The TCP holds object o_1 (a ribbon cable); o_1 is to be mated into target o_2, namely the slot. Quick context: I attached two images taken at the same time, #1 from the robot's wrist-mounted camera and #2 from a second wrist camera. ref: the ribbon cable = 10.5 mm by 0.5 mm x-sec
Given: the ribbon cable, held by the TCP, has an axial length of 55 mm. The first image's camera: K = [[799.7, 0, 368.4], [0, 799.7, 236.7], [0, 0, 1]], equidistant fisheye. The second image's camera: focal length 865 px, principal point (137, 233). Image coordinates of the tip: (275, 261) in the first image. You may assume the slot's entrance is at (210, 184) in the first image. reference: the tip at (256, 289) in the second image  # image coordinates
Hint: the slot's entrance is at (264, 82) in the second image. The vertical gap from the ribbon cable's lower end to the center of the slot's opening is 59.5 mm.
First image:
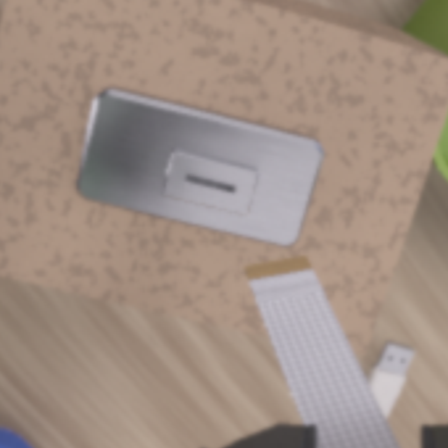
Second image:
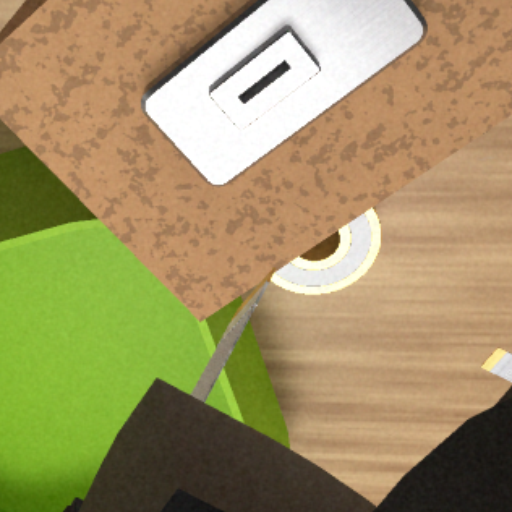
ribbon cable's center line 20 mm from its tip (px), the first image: (309, 341)
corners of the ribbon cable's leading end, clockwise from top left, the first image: (243, 265), (305, 255), (305, 257), (244, 268)
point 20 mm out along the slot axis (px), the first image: (208, 211)
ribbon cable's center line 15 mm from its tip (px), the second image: (225, 345)
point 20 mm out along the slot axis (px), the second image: (268, 118)
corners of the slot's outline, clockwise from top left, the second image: (238, 97), (284, 61), (290, 67), (244, 103)
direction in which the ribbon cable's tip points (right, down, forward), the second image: [0.39, -0.47, 0.79]
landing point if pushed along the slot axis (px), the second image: (246, 139)
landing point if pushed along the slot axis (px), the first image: (261, 165)

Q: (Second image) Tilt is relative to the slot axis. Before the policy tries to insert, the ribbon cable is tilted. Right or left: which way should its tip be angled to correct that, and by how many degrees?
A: Left, 18.3 degrees

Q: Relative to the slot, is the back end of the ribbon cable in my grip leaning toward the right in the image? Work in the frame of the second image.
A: No

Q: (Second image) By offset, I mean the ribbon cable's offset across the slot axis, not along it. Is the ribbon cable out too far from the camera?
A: Yes

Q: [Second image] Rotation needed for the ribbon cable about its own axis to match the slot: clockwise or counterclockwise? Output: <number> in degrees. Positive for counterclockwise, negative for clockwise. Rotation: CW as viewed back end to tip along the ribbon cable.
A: -18.8

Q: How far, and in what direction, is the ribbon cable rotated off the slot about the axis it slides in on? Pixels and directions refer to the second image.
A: 18.8 degrees counterclockwise

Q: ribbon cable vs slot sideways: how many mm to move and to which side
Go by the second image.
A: 5 mm, right

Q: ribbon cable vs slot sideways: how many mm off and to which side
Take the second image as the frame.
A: 5 mm, left

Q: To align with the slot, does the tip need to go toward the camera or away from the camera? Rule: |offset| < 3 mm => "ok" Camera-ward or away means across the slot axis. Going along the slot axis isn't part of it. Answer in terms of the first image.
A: away

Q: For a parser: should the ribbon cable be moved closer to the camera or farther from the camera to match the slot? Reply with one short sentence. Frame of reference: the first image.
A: It should be moved farther from the camera.

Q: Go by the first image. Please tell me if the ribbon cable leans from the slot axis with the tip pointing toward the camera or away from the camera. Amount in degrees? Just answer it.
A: 14.7 deg toward
